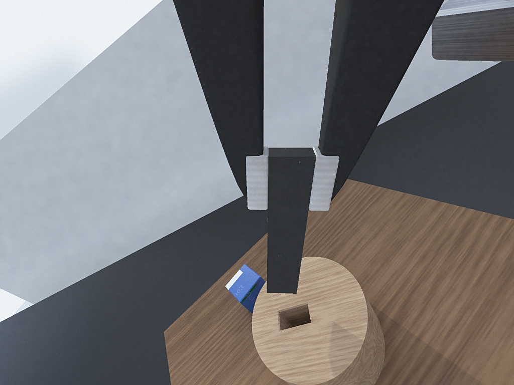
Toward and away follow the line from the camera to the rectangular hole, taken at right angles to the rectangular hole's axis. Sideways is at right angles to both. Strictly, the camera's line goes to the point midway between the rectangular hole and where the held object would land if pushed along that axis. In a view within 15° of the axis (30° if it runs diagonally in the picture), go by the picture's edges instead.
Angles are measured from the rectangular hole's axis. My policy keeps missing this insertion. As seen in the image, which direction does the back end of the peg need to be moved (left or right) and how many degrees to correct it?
Left, 24 degrees
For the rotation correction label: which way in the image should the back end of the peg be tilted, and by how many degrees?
Left, 24°
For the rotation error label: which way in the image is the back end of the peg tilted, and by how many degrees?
Right, 24°
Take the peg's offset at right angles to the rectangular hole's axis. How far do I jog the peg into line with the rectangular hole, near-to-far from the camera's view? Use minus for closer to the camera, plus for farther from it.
-7.7 mm
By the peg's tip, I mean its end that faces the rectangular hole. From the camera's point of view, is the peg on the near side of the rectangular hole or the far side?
The far side.
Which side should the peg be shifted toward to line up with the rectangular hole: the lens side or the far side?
the lens side
